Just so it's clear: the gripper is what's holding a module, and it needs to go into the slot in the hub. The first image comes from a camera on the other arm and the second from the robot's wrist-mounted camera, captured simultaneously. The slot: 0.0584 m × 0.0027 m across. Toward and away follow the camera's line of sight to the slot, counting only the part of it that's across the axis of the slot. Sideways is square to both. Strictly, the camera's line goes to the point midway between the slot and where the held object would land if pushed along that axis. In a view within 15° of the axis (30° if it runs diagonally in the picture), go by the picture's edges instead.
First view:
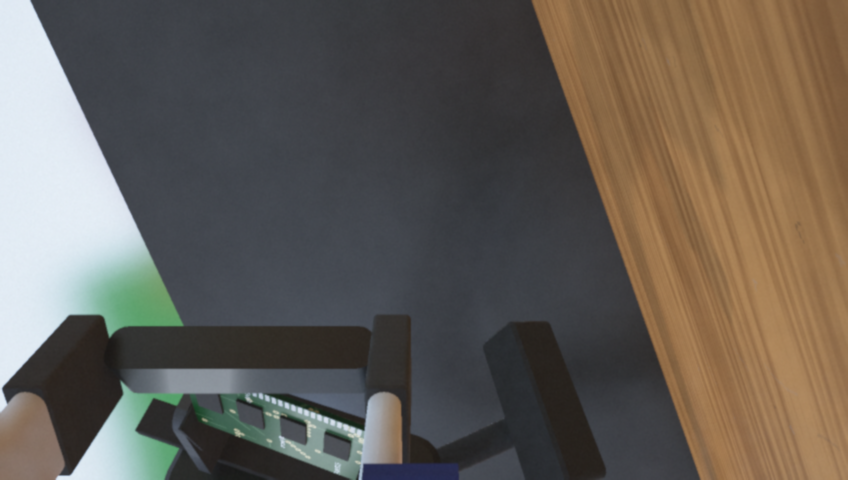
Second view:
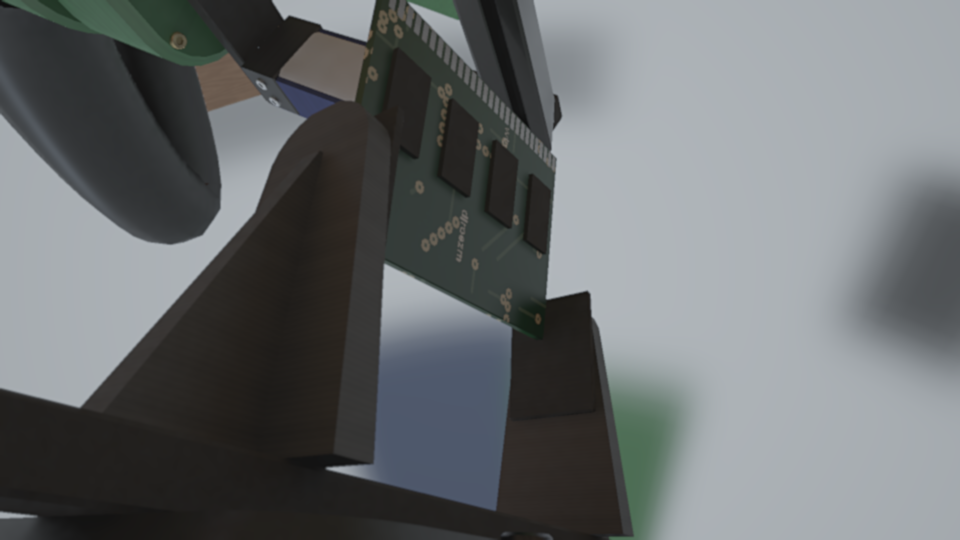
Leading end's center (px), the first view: (272, 394)
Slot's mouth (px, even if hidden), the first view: (255, 371)
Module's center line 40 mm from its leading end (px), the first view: (277, 446)
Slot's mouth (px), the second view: (502, 56)
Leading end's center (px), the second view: (484, 86)
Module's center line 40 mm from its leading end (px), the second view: (459, 287)
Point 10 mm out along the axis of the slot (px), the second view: (498, 94)
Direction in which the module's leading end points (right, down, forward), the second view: [0.11, -0.94, 0.32]
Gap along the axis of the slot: 11 mm
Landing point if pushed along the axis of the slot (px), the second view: (489, 46)
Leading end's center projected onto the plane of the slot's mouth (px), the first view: (265, 378)
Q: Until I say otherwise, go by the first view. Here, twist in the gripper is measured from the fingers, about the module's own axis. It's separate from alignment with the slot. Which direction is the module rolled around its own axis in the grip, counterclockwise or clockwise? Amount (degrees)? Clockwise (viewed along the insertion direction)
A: 0°
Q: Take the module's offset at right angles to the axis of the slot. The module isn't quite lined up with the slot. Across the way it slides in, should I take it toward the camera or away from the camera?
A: away
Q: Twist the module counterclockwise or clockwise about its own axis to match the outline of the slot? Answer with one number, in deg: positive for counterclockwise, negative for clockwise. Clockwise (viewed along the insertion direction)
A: -18
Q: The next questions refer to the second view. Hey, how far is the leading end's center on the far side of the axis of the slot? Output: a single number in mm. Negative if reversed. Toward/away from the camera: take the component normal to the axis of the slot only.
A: -2
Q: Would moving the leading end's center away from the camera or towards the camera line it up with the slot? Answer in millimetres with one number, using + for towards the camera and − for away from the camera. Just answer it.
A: -2
